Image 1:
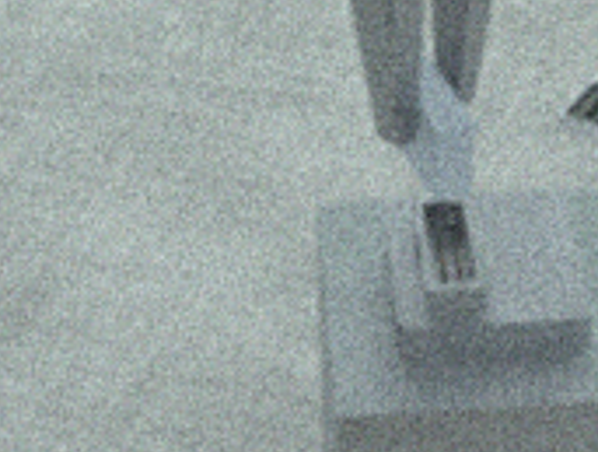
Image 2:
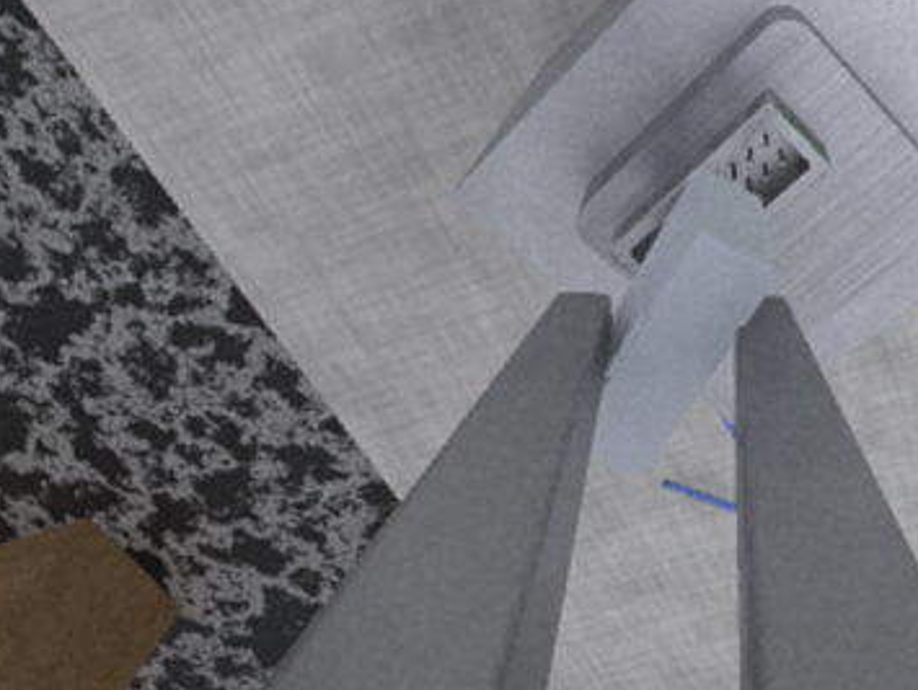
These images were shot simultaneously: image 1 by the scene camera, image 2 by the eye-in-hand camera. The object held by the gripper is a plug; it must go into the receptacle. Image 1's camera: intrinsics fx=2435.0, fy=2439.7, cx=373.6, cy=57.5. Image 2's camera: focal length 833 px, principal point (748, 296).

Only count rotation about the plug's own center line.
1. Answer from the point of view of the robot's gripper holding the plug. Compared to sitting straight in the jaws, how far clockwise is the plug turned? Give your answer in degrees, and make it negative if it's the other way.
27.7
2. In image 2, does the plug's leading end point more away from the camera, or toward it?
away
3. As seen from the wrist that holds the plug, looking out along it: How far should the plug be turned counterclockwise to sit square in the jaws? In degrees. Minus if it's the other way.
27.7
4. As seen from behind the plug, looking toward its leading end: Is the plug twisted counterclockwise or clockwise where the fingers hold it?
clockwise
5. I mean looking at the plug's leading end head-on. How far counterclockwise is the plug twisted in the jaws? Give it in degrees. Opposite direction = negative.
27.7
